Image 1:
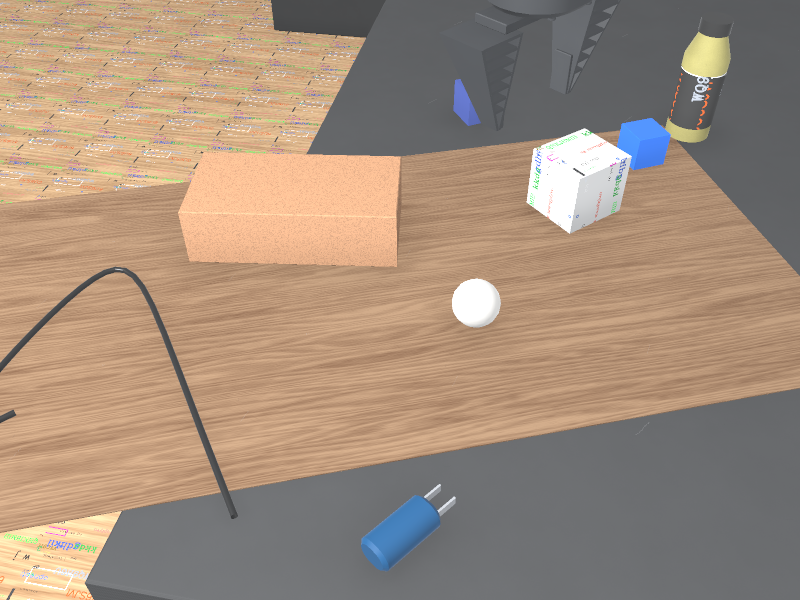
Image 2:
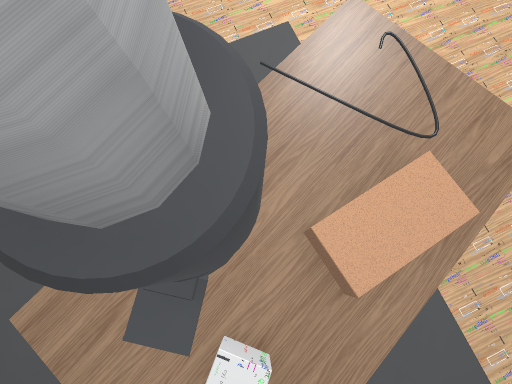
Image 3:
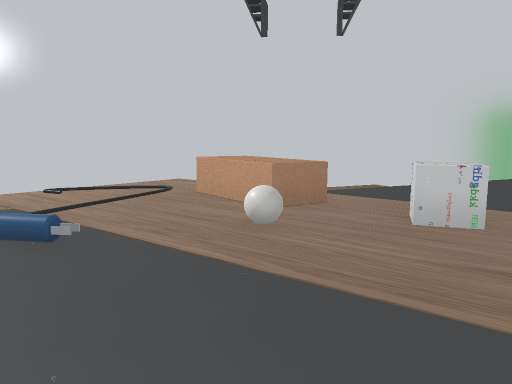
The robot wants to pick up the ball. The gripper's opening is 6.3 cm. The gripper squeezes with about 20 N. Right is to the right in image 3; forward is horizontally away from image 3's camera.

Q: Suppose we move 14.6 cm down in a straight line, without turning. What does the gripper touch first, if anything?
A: The ball
